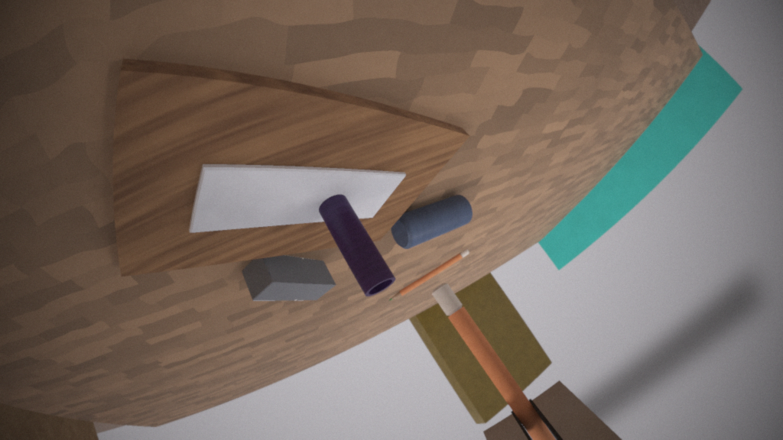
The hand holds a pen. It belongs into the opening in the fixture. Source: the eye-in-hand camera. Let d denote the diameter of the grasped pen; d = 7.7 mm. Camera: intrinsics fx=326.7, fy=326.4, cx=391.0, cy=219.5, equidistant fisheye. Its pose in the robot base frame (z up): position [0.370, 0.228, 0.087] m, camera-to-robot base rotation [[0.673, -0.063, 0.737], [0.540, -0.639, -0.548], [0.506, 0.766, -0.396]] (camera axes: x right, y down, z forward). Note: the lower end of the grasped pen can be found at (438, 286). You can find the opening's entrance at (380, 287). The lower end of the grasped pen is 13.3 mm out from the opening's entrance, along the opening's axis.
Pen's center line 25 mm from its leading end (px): (472, 336)
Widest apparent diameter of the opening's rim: 27 px
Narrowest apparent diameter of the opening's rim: 7 px
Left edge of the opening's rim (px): (369, 294)
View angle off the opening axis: 76°
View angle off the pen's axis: 84°
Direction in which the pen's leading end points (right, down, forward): [-0.53, -0.77, 0.35]
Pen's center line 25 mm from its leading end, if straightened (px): (471, 337)
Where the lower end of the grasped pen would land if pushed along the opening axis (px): (421, 261)
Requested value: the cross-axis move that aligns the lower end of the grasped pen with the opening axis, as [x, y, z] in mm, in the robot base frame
[-12.6, -16.1, 0.0]
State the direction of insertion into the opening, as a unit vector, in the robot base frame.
[0.00, 0.00, -1.00]
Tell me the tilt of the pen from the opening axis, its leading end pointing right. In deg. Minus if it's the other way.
-1
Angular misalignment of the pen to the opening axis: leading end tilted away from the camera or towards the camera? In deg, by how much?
2° towards
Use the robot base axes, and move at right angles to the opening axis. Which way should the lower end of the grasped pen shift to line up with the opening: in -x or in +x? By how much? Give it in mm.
13 mm -x
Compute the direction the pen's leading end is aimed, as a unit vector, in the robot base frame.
[-0.05, 0.01, -1.00]
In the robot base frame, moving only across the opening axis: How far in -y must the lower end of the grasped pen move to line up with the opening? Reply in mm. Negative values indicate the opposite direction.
+16
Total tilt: 3°
